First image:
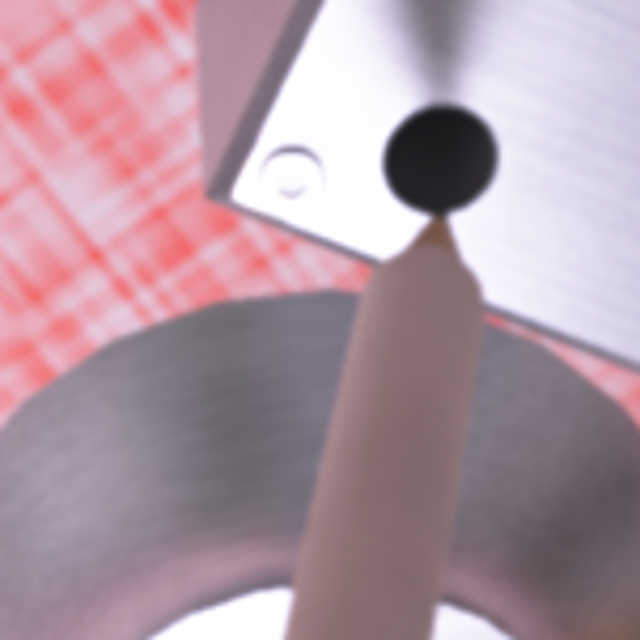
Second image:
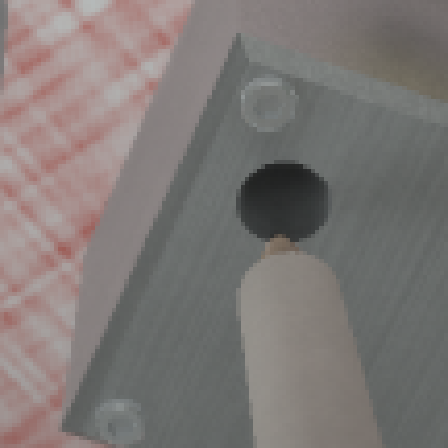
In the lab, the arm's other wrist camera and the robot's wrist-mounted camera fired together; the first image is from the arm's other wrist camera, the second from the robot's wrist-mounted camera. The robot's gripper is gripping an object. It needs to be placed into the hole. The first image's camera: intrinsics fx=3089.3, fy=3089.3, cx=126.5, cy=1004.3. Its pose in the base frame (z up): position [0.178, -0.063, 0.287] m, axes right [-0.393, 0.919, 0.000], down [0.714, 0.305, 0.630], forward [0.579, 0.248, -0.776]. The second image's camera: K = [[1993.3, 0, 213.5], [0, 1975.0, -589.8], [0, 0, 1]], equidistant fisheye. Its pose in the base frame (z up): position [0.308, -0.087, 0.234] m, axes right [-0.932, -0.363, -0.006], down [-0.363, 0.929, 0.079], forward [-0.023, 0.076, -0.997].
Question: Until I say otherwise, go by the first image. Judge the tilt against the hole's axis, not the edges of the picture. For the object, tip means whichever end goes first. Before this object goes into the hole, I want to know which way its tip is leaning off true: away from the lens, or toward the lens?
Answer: Away from the lens
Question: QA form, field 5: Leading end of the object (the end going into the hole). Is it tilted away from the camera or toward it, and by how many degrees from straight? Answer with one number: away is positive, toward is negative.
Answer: 5°
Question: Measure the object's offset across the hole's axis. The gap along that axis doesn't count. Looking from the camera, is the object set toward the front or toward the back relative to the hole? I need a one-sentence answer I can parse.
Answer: It is set toward the back.
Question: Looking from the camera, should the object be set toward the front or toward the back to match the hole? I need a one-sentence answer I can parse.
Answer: It should be set toward the front.
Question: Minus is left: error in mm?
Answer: -1 mm
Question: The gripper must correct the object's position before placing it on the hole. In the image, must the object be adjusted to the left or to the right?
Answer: To the right
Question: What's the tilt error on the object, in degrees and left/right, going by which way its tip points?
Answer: 8° right
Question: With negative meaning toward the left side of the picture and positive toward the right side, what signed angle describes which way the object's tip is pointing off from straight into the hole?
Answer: +8°
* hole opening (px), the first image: [439, 160]
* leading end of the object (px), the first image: [441, 212]
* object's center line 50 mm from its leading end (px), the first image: [385, 495]
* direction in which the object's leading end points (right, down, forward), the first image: [0.16, -0.59, 0.79]
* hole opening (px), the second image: [284, 203]
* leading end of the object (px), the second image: [277, 235]
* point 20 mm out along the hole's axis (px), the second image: [289, 296]
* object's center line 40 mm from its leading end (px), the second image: [307, 389]
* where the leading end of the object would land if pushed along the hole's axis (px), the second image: [275, 199]
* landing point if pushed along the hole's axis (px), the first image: [433, 170]
